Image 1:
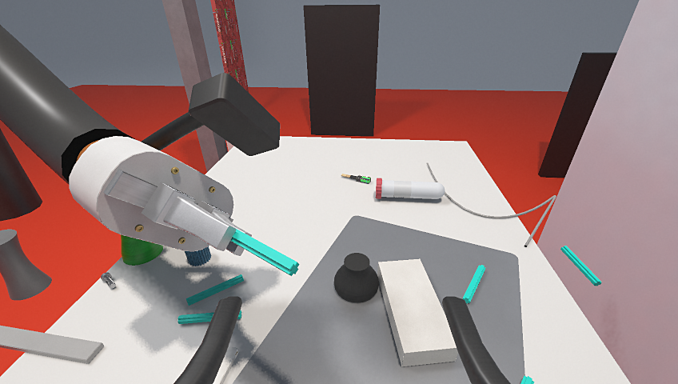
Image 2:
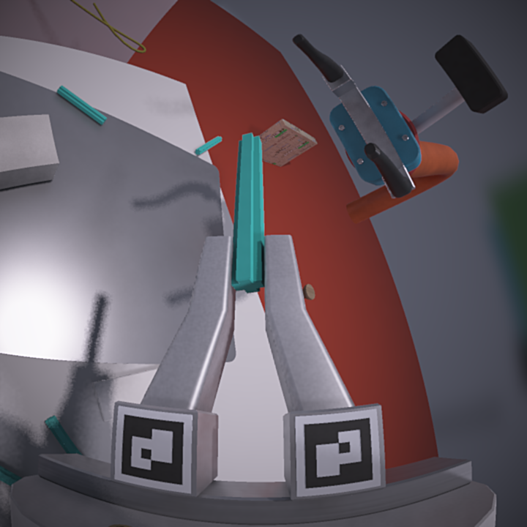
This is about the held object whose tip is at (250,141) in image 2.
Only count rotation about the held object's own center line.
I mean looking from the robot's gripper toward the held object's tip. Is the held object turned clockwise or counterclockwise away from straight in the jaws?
counterclockwise
